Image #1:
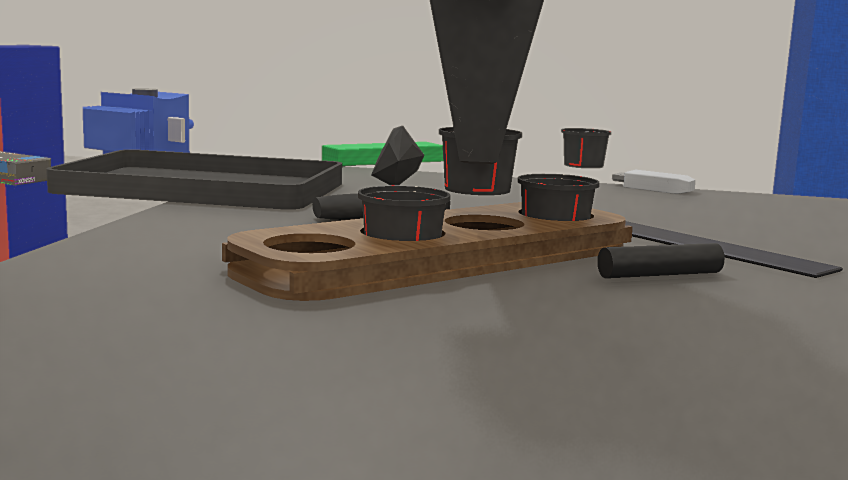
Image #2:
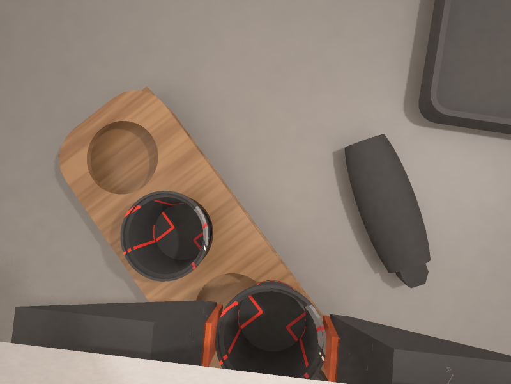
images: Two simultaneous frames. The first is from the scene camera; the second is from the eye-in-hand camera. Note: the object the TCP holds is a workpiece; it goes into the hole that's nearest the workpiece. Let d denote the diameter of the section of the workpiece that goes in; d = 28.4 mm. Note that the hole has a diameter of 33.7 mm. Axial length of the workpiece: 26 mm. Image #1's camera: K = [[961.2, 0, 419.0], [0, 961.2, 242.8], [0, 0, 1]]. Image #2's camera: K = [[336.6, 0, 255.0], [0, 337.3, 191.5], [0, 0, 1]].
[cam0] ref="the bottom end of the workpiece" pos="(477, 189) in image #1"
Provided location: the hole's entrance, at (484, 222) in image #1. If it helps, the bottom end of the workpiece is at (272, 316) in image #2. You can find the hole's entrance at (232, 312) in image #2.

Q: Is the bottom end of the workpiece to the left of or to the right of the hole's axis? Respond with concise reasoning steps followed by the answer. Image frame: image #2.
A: Leading end at (272, 316), hole at (232, 312)
Gap along the axis ≈ 10.8 mm
Pushed straight in, it lands at (272, 308)
Its miss has a component of 37.9 px right
Scale that way ≈ 2.33 px/mm
Offset = 37.9 / 2.33 = 16.3 mm
=> Right
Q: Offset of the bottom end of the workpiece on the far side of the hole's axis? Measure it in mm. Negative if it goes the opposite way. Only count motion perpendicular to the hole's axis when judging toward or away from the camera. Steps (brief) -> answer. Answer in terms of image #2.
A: Image #2: leading end at (272, 316), hole at (232, 312)
Image #1: leading end at (477, 189), hole at (484, 222)
Let g be the gap along the axis, d the offset away from image #2's camera, and s the offset to the right in image #2
s ≈ 16.3 mm
In image #2 it looks -5.5 mm out along the axis: 0.32 g + 0.94 d - 0.16 s = -5.5
In image #1 it looks 13.9 mm out along the axis: 0.98 g - 0.03 d + 0.19 s = 13.9
Solving: g = 10.8 mm, d = -6.8 mm
=> -6.8
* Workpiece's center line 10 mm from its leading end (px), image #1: (478, 167)
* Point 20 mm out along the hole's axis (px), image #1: (486, 174)
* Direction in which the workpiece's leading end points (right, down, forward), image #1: [-0.04, 0.98, 0.21]
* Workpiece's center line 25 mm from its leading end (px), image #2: (270, 340)
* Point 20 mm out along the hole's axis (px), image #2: (224, 328)
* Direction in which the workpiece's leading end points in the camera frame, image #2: [0.07, 0.05, 1.00]
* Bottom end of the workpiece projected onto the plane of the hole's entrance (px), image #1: (476, 214)
